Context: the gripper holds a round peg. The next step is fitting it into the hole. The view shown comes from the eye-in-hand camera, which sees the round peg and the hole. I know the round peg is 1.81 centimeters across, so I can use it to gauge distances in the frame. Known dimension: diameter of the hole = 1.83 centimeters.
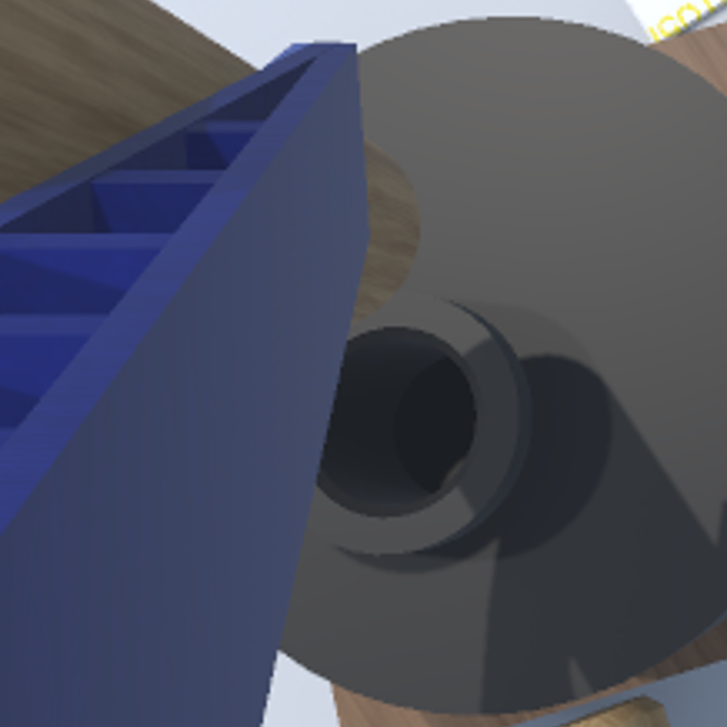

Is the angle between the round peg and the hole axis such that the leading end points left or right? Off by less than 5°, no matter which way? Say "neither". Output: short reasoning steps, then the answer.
Leading end at (325, 233)
50 mm back along its center line: (129, 149)
If it were straight, that would be at (101, 154)
The difference has a component of 27.0 px right
At about 14.85 px/mm, that's 27.0 / 14.85 = 1.8 mm
Its rear end leans asin(1.8 / 50) = 2° that way, so its leading end points left
So: neither
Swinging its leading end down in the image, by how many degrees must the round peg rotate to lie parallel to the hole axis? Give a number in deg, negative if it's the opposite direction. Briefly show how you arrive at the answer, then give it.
Leading end at (325, 233)
50 mm back along its center line: (129, 149)
If it were straight, that would be at (101, 154)
The difference has a component of 5.0 px up in the image
At about 14.82 px/mm, that's 5.0 / 14.82 = 0.3 mm
Its rear end leans asin(0.3 / 50) = 0° that way
So: 0
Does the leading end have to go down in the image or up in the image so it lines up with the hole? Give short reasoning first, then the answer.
Leading end at (325, 233), hole at (390, 421)
Gap along the axis ≈ 44.9 mm
Pushed straight in, it lands at (445, 276)
Its miss has a component of 145.2 px up in the image
Scale that way ≈ 9.15 px/mm
Offset = 145.2 / 9.15 = 15.9 mm
So: Down
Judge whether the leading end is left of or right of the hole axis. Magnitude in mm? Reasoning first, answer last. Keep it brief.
Leading end at (325, 233), hole at (390, 421)
Gap along the axis ≈ 44.9 mm
Pushed straight in, it lands at (445, 276)
Its miss has a component of 46.2 px right
Scale that way ≈ 8.99 px/mm
Offset = 46.2 / 8.99 = 5.1 mm
So: 5.1 mm right
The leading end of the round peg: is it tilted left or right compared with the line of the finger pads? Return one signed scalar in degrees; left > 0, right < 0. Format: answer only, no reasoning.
+2
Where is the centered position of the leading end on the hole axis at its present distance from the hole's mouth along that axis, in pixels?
(254, 412)
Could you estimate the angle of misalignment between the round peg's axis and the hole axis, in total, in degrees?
2
